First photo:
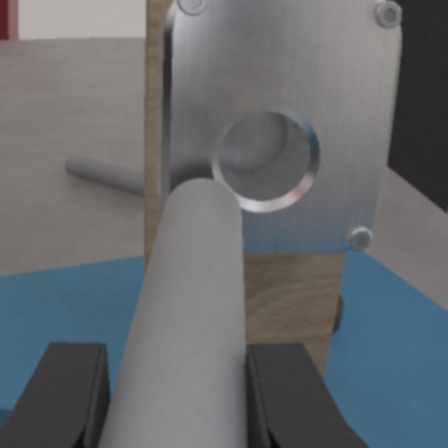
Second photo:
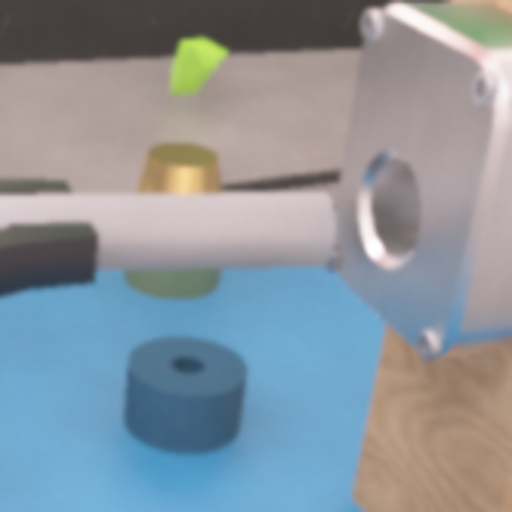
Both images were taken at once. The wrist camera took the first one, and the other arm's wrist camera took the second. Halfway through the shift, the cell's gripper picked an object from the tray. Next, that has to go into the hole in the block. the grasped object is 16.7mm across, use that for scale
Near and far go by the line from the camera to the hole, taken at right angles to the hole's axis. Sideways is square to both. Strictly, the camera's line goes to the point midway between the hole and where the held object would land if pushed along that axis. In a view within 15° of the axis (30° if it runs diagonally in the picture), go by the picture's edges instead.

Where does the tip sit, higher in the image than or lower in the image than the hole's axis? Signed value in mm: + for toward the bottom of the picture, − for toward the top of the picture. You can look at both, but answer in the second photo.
3

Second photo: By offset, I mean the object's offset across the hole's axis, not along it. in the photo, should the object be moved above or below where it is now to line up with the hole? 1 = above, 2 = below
1

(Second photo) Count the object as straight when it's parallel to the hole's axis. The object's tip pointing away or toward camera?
toward

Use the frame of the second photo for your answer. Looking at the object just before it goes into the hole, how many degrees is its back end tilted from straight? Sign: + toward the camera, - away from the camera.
-9°

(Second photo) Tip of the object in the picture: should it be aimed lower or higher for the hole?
higher

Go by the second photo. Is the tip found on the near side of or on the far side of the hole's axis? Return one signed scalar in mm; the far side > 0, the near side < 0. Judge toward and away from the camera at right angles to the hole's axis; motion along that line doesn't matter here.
18

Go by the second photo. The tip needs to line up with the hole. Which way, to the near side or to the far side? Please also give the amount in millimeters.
Near side, 18 mm
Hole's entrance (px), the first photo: [267, 160]
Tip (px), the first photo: [202, 214]
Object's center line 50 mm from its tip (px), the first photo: [185, 354]
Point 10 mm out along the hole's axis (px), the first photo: [278, 174]
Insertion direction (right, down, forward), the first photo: [-0.12, -0.41, 0.90]
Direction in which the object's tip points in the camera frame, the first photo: [0.06, -0.41, 0.91]
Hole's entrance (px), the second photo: [388, 210]
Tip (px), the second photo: [323, 229]
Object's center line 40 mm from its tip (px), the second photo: [151, 231]
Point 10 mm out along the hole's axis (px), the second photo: [347, 213]
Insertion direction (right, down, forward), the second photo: [0.95, -0.13, 0.30]
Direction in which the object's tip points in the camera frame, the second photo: [0.99, -0.04, 0.15]
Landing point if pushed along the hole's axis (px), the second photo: [347, 227]
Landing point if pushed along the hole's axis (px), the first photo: [199, 203]
